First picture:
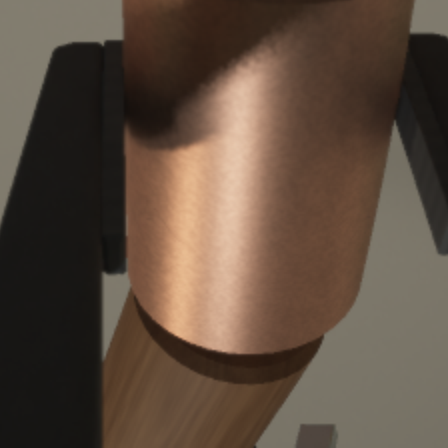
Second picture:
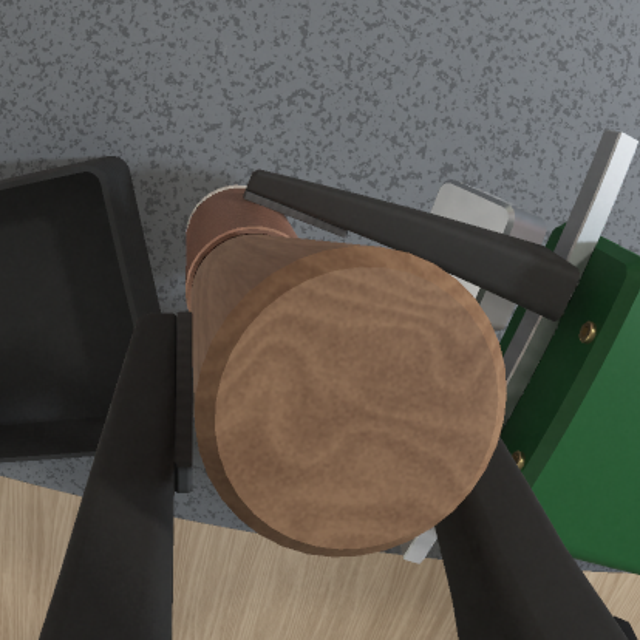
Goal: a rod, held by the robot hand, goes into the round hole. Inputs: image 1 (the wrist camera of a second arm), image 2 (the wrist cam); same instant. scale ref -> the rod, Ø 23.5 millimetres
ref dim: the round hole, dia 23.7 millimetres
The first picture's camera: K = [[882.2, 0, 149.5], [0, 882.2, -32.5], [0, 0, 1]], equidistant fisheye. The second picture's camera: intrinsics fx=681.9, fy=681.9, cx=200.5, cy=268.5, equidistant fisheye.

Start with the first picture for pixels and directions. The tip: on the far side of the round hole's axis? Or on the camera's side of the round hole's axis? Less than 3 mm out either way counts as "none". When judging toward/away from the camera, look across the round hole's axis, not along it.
none

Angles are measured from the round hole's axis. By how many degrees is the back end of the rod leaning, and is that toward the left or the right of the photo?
14°, toward the left.

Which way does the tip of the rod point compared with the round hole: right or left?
Right

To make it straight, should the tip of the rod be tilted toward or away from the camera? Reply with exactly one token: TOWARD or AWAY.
AWAY

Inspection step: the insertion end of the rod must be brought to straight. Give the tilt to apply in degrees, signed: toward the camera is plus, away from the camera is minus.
-2°

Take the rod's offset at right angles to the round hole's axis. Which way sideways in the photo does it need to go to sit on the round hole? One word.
right

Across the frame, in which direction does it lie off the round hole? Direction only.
left
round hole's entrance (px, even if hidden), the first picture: x=245, y=265
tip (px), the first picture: x=235, y=293
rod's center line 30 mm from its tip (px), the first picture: x=171, y=418
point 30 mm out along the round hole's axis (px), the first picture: x=229, y=415
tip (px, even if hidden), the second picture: x=253, y=296
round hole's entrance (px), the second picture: x=252, y=292
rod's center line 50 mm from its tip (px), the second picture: x=294, y=341
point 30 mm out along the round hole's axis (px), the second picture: x=269, y=356
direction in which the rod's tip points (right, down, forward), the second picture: [-0.02, -0.06, 1.00]
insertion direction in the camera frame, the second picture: [-0.02, -0.30, 0.95]
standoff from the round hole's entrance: 5 mm
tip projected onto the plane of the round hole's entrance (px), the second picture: x=251, y=287
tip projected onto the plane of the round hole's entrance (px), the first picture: x=238, y=262
